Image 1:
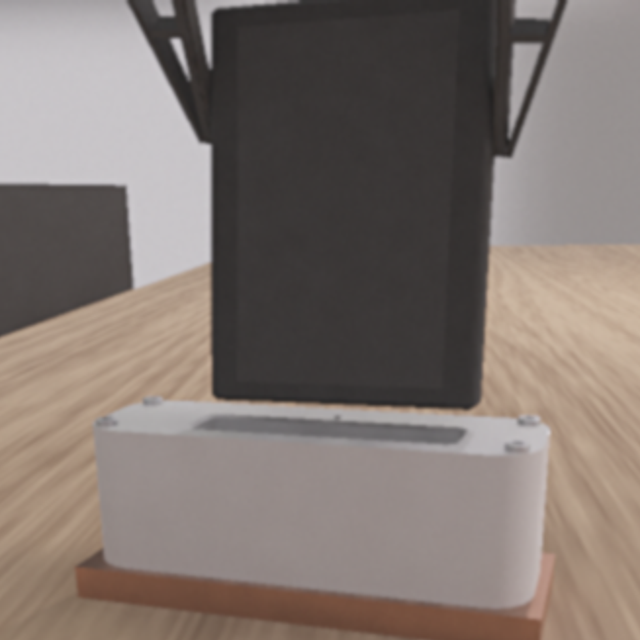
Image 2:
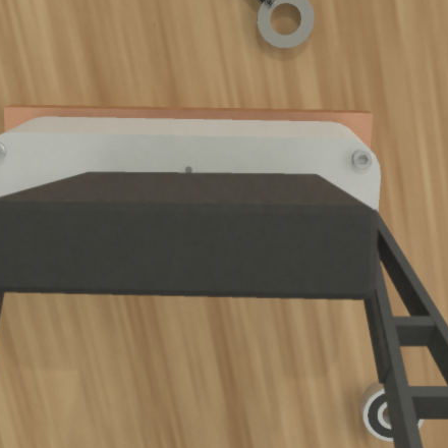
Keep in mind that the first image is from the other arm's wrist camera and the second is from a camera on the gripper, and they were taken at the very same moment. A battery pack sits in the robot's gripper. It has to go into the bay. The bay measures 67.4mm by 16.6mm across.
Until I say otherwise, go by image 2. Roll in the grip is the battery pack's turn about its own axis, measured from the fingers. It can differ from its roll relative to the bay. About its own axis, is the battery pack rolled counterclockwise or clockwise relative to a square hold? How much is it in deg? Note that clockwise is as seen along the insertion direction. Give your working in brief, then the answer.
Across its leading end, its midline runs from (87, 198) to (317, 201)
Square in the fingers, that would run from (87, 199) to (317, 201)
So it's rolled about 0°
Answer: 0°

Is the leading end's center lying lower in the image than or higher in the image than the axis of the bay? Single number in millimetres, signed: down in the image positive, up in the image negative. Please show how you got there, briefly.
Leading end at (201, 200), bay at (188, 211)
Gap along the axis ≈ 5.4 mm
Pushed straight in, it lands at (201, 196)
Its miss has a component of 15.2 px up in the image
Scale that way ≈ 3.42 px/mm
Offset = 15.2 / 3.42 = 4.4 mm
Answer: -4.4

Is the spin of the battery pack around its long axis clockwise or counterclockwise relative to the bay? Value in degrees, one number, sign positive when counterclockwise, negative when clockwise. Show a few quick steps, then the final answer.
Across its leading end, its midline runs from (87, 198) to (317, 201)
Matched to the bay, that would run from (87, 197) to (317, 203)
So it's rolled about 1° counterclockwise
Answer: 1

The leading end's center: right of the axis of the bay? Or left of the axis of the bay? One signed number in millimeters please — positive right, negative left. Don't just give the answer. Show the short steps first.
Leading end at (201, 200), bay at (188, 211)
Gap along the axis ≈ 5.4 mm
Pushed straight in, it lands at (201, 196)
Its miss has a component of 13.5 px right
Scale that way ≈ 3.5 px/mm
Offset = 13.5 / 3.5 = 3.9 mm
Answer: 3.9

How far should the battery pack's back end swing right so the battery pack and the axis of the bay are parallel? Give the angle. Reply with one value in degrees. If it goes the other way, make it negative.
0

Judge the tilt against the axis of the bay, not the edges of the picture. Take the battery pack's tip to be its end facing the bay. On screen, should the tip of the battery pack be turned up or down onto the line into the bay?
up

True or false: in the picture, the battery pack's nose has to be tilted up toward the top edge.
True
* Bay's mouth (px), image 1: (324, 428)
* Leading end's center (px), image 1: (344, 403)
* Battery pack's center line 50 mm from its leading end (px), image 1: (349, 192)
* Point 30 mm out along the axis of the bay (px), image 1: (323, 304)
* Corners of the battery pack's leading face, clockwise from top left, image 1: (214, 400), (233, 397), (476, 406), (469, 410)
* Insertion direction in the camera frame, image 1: [0.02, 0.94, 0.33]
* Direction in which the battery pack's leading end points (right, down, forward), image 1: [-0.02, 0.98, 0.21]
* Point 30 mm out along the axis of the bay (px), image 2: (180, 239)
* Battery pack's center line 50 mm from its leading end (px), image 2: (188, 221)
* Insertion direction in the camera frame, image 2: [0.07, -0.25, 0.97]
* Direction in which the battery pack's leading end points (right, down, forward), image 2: [0.07, -0.12, 0.99]
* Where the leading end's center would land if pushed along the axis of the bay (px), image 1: (344, 424)
